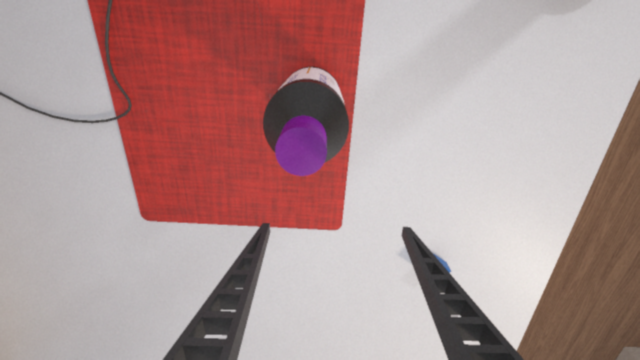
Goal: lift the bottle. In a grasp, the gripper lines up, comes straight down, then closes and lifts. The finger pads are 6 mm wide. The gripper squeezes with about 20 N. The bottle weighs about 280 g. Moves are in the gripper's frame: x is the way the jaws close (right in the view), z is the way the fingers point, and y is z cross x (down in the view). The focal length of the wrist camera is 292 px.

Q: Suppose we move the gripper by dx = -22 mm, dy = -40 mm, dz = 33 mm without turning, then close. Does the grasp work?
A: Yes.
